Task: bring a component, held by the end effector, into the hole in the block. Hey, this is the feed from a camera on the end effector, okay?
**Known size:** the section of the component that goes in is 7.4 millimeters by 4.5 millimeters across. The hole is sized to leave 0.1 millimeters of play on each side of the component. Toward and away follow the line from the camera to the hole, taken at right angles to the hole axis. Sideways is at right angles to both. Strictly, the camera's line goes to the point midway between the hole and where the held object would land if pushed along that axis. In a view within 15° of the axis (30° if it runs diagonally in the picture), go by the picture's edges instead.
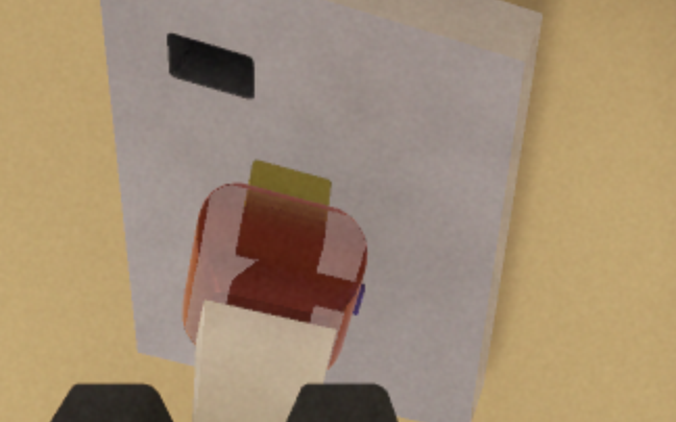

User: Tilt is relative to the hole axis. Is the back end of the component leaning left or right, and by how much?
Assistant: Right, 11°
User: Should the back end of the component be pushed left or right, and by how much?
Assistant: Left, 11°
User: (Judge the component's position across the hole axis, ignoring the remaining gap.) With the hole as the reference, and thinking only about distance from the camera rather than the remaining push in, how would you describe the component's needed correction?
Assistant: Closer to the camera
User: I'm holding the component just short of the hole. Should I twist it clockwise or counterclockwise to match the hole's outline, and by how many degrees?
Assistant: Counterclockwise, 9 degrees.
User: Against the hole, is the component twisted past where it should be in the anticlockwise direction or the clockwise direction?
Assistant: clockwise
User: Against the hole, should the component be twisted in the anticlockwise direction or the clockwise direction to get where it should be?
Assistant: anticlockwise
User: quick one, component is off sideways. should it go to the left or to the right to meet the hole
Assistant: to the left
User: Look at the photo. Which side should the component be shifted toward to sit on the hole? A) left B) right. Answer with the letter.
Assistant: A
